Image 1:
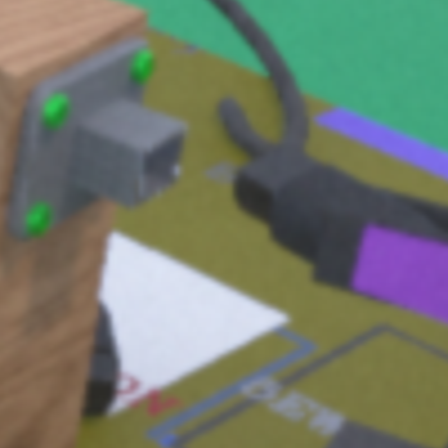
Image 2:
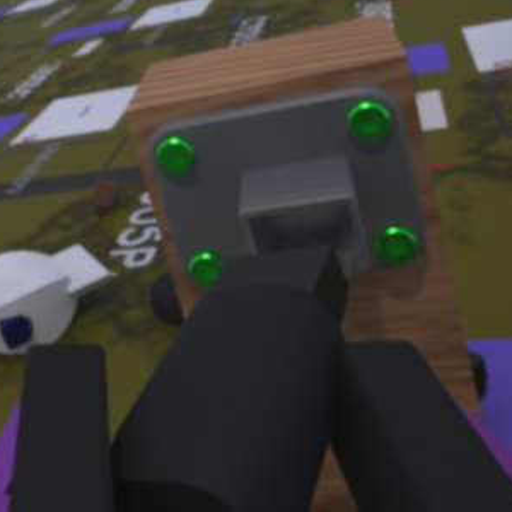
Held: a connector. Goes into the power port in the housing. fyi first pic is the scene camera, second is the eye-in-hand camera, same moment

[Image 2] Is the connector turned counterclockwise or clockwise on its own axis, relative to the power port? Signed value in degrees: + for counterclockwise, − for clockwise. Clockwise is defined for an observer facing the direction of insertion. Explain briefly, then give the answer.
Across its tip, its midline runs from (242, 289) to (347, 278)
Matched to the power port, that would run from (239, 282) to (349, 286)
So it's rolled about 9° counterclockwise
Final answer: 9
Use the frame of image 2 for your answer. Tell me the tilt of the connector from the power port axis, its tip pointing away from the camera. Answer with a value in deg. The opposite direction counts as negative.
-3
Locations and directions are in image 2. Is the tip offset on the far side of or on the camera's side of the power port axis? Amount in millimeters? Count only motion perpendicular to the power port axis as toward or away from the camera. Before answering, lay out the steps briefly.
Image 2: tip at (292, 284), power port at (304, 241)
Image 1: tip at (259, 178), power port at (160, 166)
Let g be the gap along the axis, d the offset away from image 2's camera, and s the offset to the right in image 2
s ≈ -1.9 mm
In image 2 it looks 5.5 mm out along the axis: 0.49 g + 0.87 d + 0.01 s = 5.5
In image 1 it looks 18.5 mm out along the axis: 0.92 g + 0.11 d + 0.38 s = 18.5
Solving: g = 21.6 mm, d = -5.8 mm
Final answer: Camera's side, 5.8 mm
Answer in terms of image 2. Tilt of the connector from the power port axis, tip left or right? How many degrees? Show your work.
Tip at (292, 284)
30 mm back along its center line: (215, 455)
If it were straight, that would be at (297, 458)
The difference has a component of 83.6 px left
At about 10.46 px/mm, that's 83.6 / 10.46 = 8.0 mm
Its back end leans asin(8.0 / 30) = 15° that way, so its tip points right
Final answer: Right, 15°
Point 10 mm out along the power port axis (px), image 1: (204, 184)
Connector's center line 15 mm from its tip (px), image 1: (316, 211)
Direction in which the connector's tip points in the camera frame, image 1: [-0.62, -0.33, 0.71]
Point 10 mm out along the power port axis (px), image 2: (306, 275)
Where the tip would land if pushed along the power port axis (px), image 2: (290, 208)
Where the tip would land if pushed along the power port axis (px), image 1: (163, 140)
